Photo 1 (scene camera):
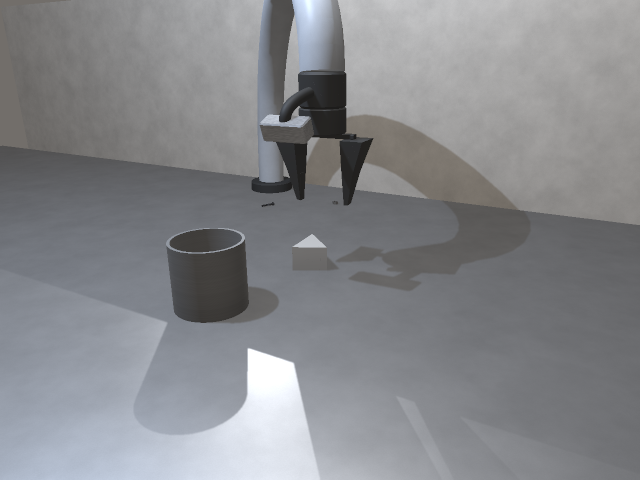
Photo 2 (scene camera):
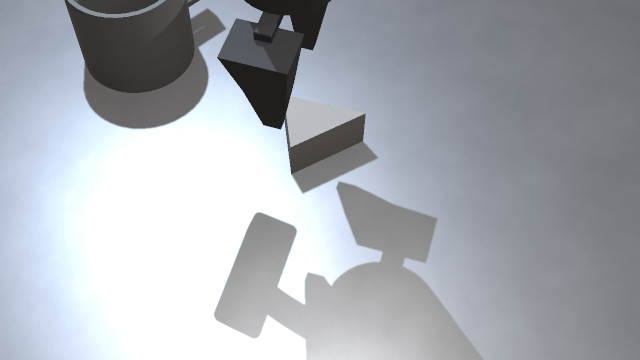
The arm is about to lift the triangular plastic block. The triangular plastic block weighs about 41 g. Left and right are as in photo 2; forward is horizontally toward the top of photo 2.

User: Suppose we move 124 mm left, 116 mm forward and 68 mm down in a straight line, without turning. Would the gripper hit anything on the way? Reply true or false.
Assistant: true
